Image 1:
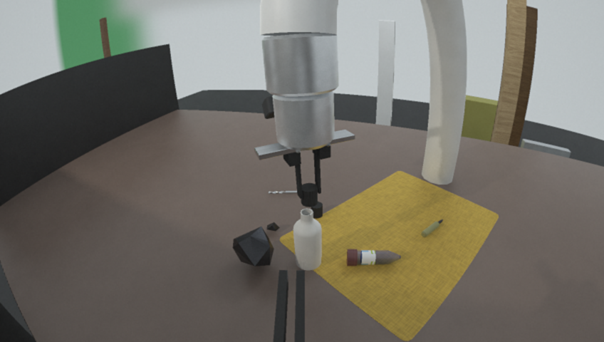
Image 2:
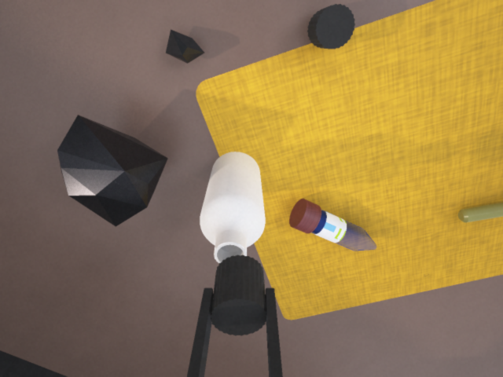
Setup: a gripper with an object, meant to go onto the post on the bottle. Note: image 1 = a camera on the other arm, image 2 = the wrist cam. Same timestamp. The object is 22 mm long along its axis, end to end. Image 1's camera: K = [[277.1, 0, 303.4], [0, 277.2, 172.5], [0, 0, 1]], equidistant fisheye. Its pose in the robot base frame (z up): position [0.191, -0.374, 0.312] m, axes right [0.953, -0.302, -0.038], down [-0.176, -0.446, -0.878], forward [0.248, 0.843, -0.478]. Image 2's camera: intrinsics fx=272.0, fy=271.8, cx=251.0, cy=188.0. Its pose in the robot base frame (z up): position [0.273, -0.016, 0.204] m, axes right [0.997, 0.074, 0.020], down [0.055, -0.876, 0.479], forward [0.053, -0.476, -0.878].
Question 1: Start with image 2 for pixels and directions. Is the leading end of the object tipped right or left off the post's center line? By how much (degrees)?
0°
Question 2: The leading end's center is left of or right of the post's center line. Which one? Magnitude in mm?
Right, 4.7 mm
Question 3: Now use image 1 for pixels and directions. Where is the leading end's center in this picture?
(309, 202)
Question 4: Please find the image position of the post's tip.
(306, 212)
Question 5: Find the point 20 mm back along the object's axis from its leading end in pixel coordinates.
(309, 188)
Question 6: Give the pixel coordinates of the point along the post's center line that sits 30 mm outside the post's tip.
(305, 191)
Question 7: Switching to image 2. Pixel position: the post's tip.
(230, 255)
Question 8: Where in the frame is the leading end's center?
(239, 272)
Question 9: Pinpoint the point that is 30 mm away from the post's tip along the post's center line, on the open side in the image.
(226, 310)
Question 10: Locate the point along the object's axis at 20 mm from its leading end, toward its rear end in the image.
(238, 313)
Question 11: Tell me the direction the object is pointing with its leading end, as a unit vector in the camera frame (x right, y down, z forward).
[-0.02, -0.48, 0.88]
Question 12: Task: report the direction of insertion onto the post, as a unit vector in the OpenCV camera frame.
[-0.02, -0.48, 0.88]
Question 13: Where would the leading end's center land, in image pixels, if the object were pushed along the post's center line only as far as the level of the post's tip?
(240, 253)
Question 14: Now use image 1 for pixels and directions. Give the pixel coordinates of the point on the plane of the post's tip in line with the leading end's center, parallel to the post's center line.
(309, 210)
